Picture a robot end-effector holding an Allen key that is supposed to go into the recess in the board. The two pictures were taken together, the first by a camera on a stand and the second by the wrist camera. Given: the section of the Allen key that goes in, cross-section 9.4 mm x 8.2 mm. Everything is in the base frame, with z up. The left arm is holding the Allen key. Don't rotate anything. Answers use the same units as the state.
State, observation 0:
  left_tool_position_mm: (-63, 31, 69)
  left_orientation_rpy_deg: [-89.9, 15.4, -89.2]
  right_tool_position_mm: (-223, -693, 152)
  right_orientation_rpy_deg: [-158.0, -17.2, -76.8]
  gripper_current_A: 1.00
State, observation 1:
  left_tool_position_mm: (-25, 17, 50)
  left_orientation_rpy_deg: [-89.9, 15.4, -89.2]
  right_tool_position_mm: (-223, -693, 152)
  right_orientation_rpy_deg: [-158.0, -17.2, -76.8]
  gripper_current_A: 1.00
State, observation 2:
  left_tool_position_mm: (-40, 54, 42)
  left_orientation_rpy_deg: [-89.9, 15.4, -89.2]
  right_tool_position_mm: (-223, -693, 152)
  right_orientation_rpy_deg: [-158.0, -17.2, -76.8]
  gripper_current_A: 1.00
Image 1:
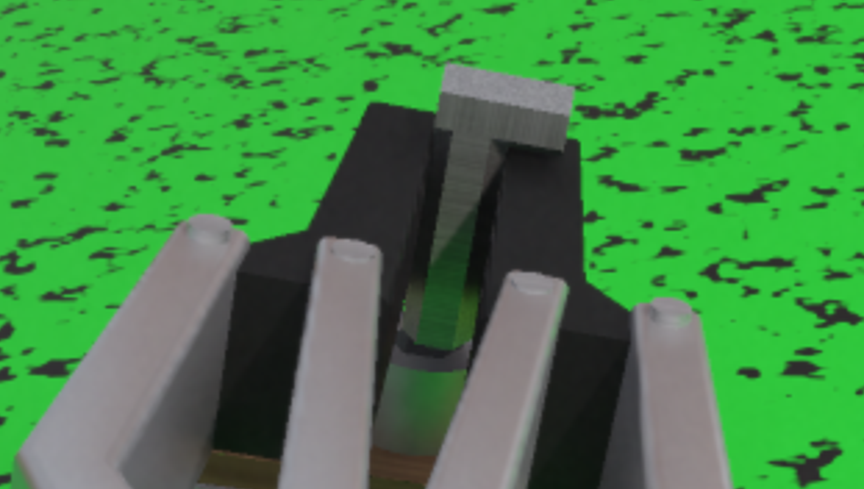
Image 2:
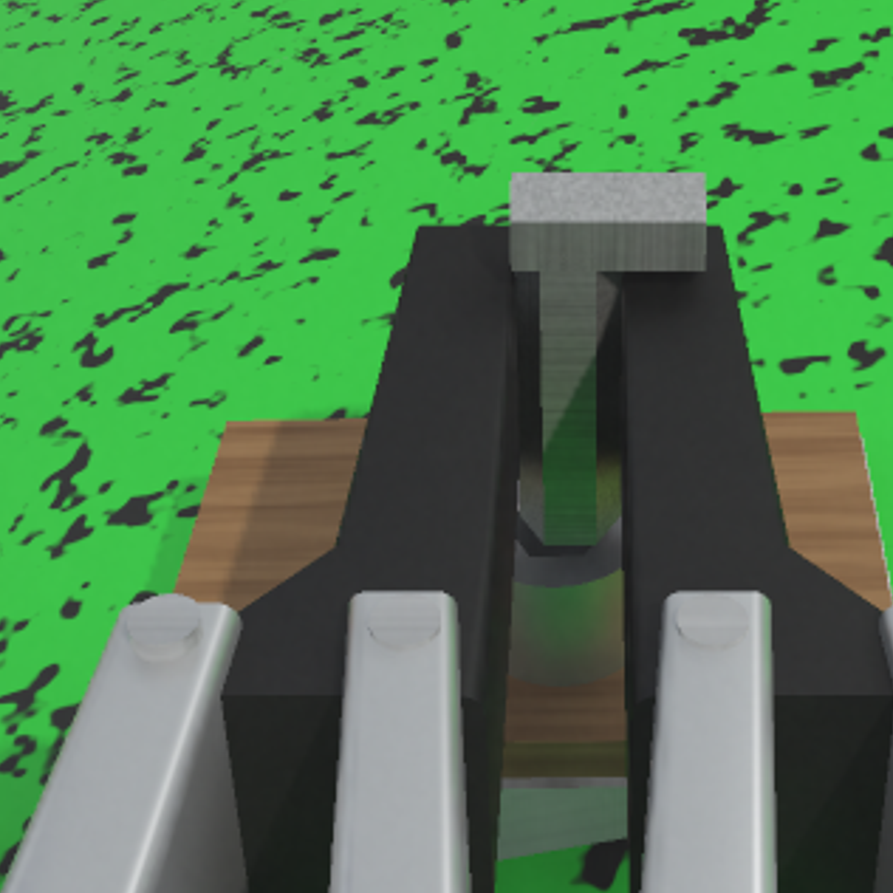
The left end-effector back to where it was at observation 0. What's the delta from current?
(-23, -23, 27)
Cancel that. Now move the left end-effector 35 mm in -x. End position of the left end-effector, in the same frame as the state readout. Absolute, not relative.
(-75, 54, 42)
